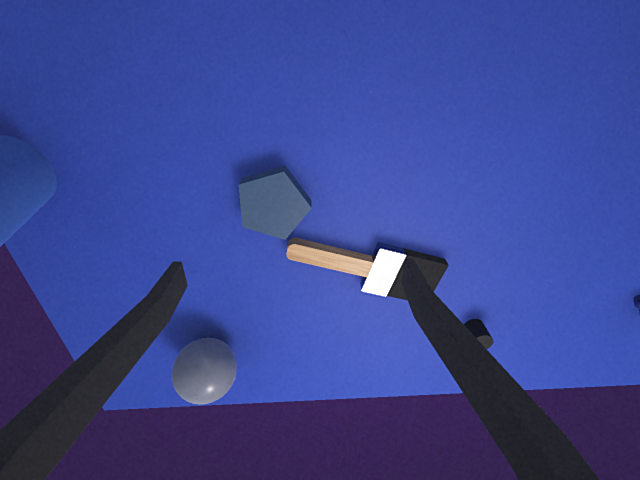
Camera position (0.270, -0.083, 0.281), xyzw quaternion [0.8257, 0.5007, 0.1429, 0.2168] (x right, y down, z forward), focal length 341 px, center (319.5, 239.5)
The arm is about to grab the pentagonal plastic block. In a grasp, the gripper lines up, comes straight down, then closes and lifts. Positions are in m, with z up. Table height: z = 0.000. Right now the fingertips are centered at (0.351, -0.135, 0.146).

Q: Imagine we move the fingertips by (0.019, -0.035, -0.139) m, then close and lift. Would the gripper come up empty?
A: No.

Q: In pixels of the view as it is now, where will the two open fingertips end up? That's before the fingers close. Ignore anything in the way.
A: (218, 212) and (337, 211)
